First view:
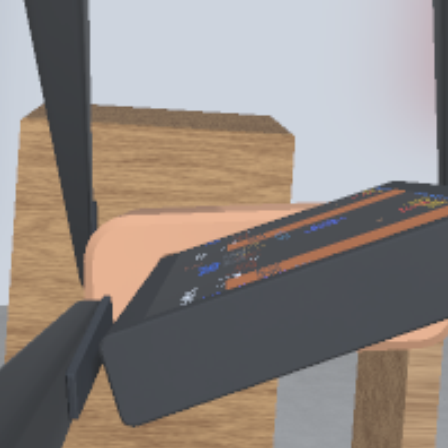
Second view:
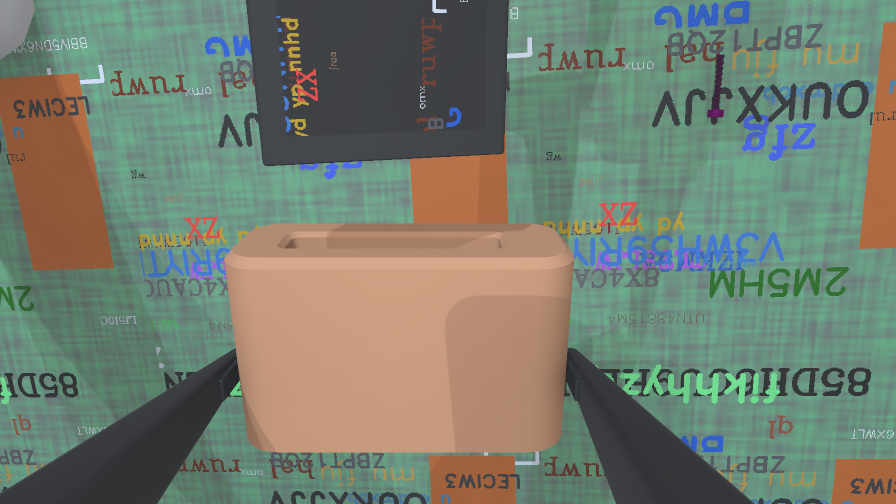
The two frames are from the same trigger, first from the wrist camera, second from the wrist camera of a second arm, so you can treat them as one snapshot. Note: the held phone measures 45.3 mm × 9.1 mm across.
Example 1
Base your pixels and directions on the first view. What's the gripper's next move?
Twist the held phone 16° clockwise, as seen from its rear end. Move the held phone 8.2 mm down in the image. Then slide it straight in.
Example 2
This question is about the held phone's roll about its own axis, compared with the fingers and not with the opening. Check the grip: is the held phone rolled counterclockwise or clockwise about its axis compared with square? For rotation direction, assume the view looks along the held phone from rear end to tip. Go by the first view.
Counterclockwise
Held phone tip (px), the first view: (287, 242)
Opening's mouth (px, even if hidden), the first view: (283, 280)
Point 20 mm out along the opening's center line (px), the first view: (288, 290)
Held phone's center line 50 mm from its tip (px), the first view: (302, 263)
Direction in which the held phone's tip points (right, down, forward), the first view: [-0.10, 0.06, 0.99]
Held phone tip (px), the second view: (386, 155)
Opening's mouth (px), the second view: (393, 239)
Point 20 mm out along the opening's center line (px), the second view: (390, 146)
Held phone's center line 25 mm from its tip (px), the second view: (381, 14)
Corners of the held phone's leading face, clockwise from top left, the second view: (262, 157), (490, 146), (506, 154), (262, 166)
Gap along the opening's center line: 19.4 mm
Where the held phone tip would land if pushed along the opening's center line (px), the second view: (389, 252)
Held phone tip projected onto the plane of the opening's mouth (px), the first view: (282, 237)
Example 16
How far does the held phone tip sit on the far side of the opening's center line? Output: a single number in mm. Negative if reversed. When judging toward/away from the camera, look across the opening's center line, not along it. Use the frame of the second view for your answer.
-8.1
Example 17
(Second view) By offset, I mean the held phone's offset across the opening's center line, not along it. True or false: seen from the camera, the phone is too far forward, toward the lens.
True
